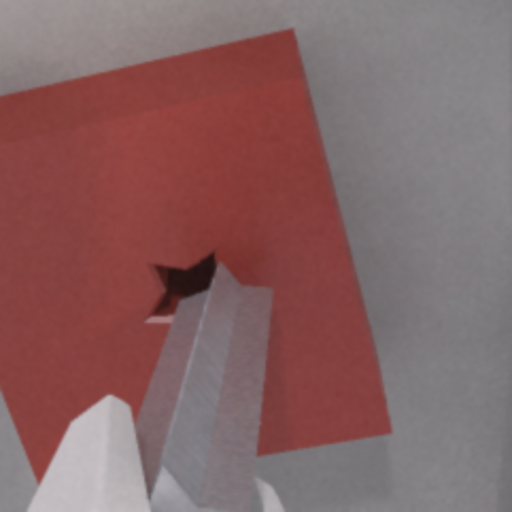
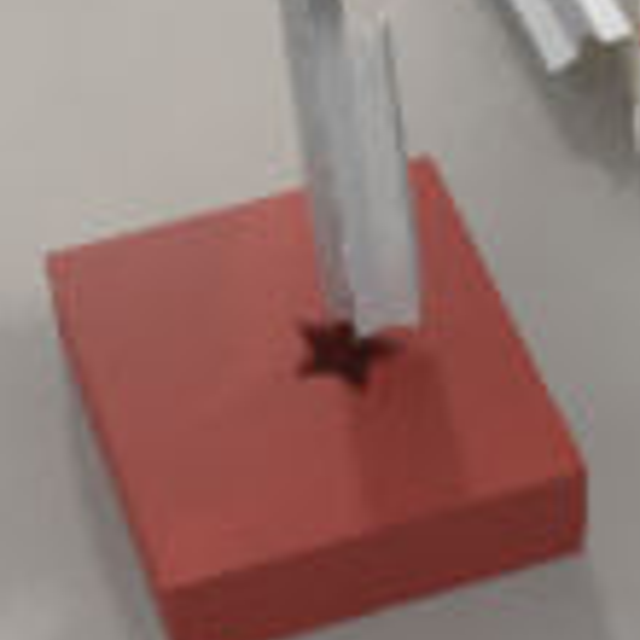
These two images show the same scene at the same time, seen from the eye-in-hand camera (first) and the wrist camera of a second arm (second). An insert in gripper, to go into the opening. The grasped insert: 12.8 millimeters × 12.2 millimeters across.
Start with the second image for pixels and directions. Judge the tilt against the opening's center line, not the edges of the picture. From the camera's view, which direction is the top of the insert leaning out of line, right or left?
Left
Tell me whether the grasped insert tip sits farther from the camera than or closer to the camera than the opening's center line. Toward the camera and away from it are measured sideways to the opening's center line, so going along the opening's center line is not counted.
Farther
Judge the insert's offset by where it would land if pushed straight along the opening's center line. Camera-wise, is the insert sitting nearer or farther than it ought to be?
farther
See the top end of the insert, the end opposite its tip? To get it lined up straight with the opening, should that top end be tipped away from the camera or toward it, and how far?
Toward the camera, 18 degrees.
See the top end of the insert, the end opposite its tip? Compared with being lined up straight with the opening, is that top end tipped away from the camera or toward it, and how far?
Away from the camera, 18 degrees.
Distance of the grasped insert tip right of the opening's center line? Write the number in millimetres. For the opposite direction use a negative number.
5
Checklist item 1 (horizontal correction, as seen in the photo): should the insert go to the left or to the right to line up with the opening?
Left
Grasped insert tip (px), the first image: [228, 309]
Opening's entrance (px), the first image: [194, 296]
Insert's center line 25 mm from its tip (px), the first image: [213, 380]
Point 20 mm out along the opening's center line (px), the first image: [189, 395]
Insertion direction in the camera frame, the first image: [0.07, -0.36, 0.93]
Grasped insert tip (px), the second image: [379, 312]
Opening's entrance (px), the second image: [344, 347]
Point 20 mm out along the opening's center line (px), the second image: [336, 236]
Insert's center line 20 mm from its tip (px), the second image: [359, 170]
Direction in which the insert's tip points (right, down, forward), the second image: [0.12, 0.83, 0.55]
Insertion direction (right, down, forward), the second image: [0.03, 0.62, 0.78]
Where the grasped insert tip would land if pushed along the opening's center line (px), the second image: [380, 336]
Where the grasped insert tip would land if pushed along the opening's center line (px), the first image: [229, 289]
